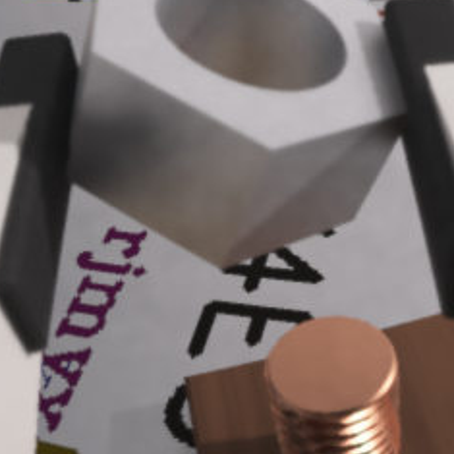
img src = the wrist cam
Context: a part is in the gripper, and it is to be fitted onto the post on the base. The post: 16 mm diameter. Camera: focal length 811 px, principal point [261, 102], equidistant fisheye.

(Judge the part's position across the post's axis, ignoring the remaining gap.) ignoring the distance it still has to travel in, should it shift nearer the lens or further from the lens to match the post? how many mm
nearer the lens, 1 mm
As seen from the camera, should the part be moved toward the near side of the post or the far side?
near
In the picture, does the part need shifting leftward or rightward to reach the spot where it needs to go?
It needs shifting rightward.
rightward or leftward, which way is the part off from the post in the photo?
leftward
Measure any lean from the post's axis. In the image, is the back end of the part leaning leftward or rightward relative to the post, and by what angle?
Rightward, 24°
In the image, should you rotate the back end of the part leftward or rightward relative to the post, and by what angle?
Leftward, 24°
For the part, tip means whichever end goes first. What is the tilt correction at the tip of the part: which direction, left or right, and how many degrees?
Right, 24°
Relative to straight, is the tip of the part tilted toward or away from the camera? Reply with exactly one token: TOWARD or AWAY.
AWAY
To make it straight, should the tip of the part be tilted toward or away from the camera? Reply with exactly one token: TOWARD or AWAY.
TOWARD
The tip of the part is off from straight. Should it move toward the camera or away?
toward
